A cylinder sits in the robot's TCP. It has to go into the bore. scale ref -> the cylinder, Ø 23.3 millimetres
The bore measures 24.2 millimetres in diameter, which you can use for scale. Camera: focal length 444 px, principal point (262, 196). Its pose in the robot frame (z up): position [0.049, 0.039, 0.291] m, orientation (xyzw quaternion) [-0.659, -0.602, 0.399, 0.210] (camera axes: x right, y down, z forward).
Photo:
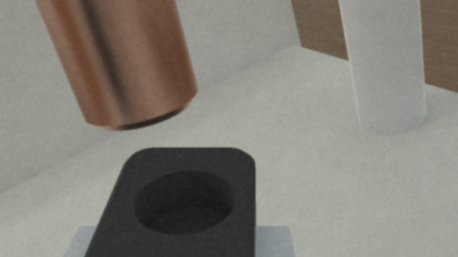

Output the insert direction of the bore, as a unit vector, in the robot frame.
[0.00, -0.27, -0.96]
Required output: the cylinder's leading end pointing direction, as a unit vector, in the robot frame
[0.10, -0.10, -0.99]
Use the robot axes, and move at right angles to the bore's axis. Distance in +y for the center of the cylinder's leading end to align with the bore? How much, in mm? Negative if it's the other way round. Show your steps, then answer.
Move right ≈ 5.5 mm, along [-0.29, 0.92, -0.26]
Move away from the camera ≈ -0.6 mm, along [-0.96, -0.28, 0.08]
y: 5.5 × 0.92 + -0.6 × -0.28 = 5.2 mm
So: 5.2
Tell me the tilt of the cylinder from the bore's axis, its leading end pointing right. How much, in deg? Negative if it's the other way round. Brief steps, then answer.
Leading end at (144, 110)
20 mm back along its center line: (110, 6)
If it were straight, that would be at (125, 7)
The difference has a component of 16.2 px left
At about 5.82 px/mm, that's 16.2 / 5.82 = 2.8 mm
Its rear end leans asin(2.8 / 20) = 8° that way, so its leading end points right
So: 8
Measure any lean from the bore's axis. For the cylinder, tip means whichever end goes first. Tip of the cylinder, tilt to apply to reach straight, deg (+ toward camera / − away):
-8°
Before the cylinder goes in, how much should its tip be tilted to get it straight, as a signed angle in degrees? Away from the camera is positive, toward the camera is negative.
+8°
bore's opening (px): (185, 200)
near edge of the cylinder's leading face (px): (145, 127)
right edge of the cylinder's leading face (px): (190, 98)
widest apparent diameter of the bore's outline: 103 px
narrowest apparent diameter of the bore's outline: 63 px
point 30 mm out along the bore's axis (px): (168, 82)
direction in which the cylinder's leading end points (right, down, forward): [0.17, 0.83, 0.53]
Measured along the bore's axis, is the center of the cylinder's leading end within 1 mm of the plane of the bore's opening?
no
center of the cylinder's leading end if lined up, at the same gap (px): (172, 108)
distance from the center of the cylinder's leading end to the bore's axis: 5.5 mm
